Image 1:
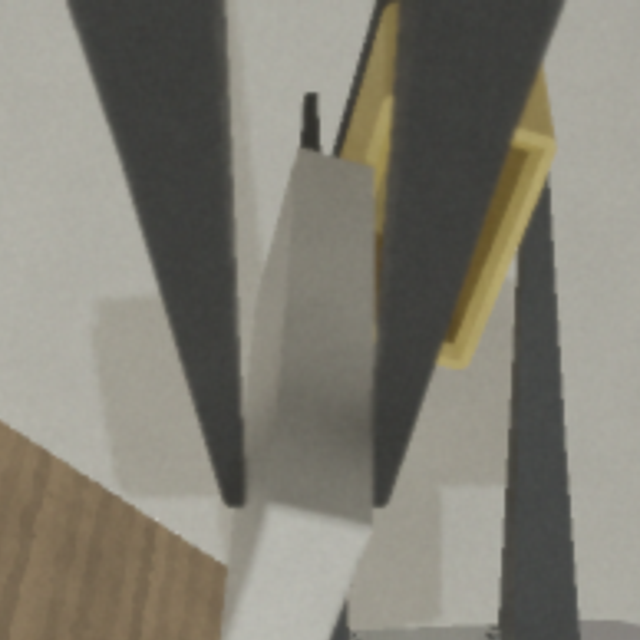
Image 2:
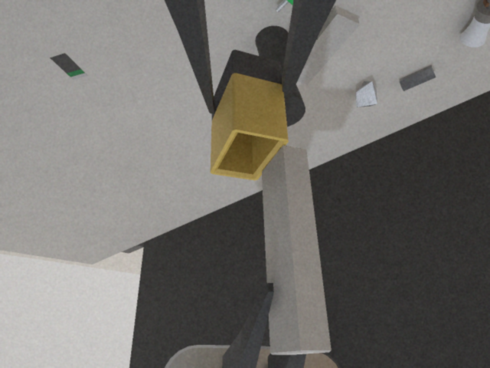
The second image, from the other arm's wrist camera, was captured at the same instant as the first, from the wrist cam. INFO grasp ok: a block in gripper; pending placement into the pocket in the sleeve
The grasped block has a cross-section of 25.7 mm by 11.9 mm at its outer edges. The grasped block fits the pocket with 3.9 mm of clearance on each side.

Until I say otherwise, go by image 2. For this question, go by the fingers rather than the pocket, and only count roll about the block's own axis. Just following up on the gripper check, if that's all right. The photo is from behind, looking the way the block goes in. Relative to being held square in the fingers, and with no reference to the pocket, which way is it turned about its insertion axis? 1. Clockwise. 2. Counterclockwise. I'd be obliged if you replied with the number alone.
1
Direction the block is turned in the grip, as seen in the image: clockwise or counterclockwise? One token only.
clockwise
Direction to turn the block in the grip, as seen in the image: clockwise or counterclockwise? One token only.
counterclockwise
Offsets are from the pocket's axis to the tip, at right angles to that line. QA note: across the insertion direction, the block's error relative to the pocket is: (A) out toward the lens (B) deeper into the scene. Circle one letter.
B
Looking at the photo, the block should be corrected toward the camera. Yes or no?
Yes
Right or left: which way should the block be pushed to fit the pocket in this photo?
It should be pushed to the left.
